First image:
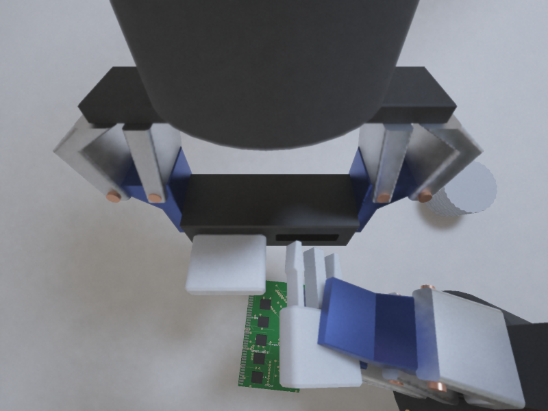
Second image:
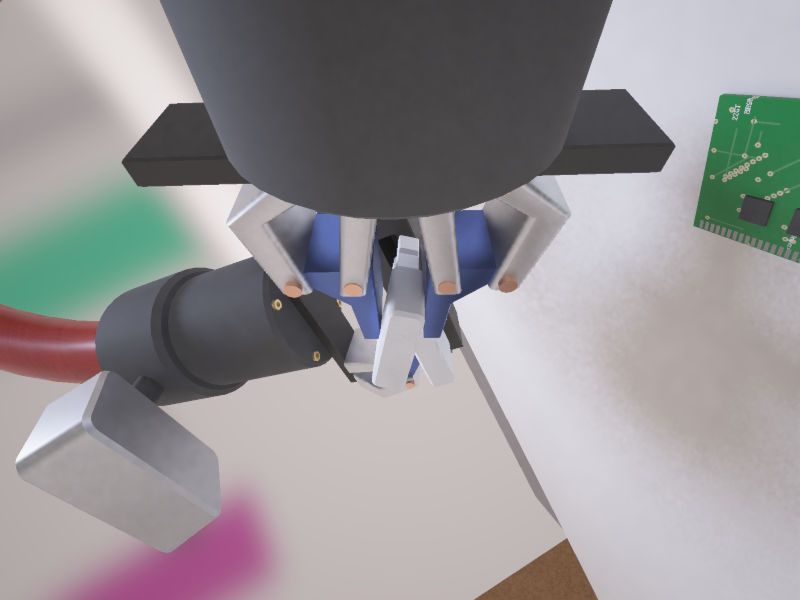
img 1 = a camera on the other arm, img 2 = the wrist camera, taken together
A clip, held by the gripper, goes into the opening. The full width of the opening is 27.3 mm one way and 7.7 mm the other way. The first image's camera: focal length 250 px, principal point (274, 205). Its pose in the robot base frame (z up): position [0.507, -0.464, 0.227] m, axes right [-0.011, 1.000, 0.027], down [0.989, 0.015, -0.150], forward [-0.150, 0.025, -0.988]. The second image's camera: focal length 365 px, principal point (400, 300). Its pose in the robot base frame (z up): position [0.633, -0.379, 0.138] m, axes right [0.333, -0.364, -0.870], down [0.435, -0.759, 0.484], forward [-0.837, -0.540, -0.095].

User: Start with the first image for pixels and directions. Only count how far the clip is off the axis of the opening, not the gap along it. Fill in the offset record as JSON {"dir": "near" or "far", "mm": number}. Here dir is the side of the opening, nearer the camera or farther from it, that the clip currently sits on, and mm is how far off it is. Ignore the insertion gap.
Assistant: {"dir": "far", "mm": 2.7}

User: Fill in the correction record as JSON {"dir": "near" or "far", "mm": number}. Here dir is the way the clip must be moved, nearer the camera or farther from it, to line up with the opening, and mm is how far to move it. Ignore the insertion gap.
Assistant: {"dir": "near", "mm": 2.7}

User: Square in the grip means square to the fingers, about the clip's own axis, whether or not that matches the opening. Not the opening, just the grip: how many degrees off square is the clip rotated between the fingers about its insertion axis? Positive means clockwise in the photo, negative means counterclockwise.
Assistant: 13°

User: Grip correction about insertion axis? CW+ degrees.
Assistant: -13°

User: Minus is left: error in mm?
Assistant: 2.3 mm

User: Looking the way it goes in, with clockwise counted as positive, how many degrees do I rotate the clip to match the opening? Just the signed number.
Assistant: -34

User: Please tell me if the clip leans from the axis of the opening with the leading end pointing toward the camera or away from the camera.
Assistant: away

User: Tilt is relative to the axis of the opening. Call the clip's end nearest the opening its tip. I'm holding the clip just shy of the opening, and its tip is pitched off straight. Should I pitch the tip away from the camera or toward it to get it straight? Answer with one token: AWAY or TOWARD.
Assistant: TOWARD

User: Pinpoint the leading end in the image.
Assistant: (313, 250)

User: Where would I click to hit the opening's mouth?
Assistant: (306, 237)

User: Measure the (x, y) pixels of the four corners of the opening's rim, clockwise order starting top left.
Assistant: (275, 234), (340, 234), (336, 241), (275, 241)

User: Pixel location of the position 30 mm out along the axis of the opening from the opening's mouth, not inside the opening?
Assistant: (312, 311)

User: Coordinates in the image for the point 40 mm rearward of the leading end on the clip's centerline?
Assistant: (320, 358)

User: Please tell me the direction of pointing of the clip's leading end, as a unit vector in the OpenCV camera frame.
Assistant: [0.02, -0.84, 0.54]

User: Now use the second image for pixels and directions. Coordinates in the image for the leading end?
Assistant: (402, 264)

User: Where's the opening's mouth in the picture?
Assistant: (400, 265)

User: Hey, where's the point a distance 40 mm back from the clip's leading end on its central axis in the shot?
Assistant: (397, 336)

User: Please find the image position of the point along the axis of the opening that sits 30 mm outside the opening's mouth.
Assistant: (398, 311)

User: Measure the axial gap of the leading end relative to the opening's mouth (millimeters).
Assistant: 4.9 mm

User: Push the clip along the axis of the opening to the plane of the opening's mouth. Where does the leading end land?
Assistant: (403, 258)

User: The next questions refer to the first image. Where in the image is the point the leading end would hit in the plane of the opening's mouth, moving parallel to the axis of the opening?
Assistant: (312, 239)

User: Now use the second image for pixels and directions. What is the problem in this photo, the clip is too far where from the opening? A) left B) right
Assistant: B

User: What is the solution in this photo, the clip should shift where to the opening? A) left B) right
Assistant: A

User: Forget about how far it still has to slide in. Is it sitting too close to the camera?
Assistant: Yes

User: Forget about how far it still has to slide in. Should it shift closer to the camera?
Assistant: No
